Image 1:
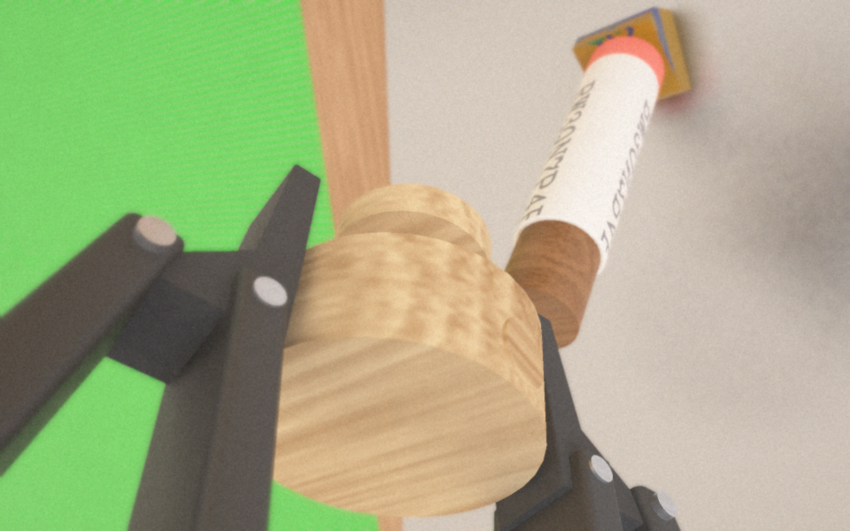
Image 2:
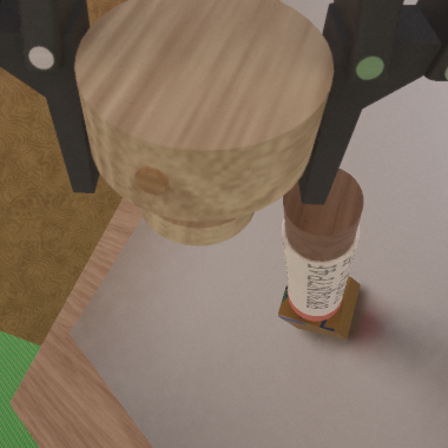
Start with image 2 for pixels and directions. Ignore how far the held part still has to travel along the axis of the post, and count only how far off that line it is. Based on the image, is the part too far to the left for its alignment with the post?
Yes
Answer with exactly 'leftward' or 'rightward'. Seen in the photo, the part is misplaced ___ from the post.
leftward
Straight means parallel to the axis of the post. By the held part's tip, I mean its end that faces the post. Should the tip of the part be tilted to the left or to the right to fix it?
The tip should be tilted to the right.
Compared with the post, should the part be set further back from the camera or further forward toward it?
Further forward
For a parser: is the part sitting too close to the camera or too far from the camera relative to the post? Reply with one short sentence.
It is too far from the camera.
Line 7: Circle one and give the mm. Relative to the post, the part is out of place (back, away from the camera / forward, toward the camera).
Back, away from the camera, 5 mm
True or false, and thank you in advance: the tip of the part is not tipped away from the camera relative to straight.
True
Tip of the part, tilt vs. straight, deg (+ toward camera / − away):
11°
